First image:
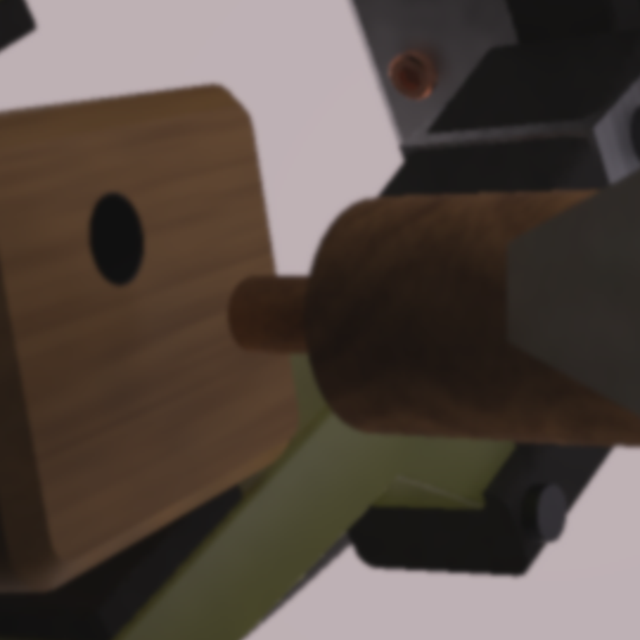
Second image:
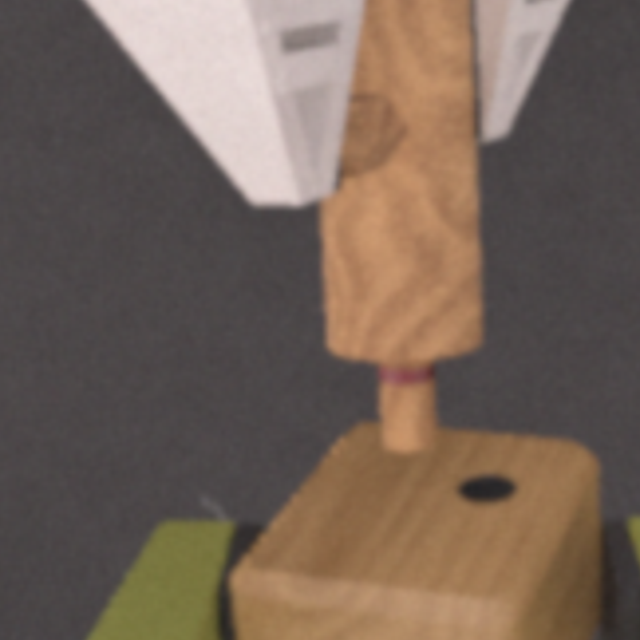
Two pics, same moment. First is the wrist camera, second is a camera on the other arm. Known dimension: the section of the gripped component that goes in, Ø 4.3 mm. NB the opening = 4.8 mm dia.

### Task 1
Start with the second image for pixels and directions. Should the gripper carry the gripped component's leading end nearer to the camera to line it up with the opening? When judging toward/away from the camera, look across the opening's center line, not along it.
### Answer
no

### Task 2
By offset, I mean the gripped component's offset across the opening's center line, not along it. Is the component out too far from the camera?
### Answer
No

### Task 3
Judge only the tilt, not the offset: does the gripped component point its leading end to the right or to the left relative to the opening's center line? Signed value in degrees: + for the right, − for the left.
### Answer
-1

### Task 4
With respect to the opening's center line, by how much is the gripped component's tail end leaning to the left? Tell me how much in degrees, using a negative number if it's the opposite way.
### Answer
-1

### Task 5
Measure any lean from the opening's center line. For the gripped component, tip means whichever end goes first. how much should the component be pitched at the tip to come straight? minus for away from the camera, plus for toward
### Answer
-10°

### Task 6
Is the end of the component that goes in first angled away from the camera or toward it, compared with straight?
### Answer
toward
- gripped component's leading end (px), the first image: (252, 314)
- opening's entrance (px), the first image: (117, 239)
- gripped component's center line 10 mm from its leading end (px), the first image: (403, 315)
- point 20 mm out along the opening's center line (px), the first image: (461, 207)
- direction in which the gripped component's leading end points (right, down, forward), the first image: [-0.86, 0.00, 0.51]
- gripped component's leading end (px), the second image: (410, 444)
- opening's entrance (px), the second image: (487, 488)
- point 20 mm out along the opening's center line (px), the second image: (473, 261)
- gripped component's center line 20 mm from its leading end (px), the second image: (399, 197)
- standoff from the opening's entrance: 5.3 mm
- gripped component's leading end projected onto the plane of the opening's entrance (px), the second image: (414, 502)
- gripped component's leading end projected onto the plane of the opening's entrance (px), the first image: (168, 320)

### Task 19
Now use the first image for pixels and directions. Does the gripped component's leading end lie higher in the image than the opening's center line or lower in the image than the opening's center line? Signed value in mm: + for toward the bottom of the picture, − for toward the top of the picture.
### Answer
4.6

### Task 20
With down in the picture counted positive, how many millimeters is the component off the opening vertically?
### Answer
4.6 mm
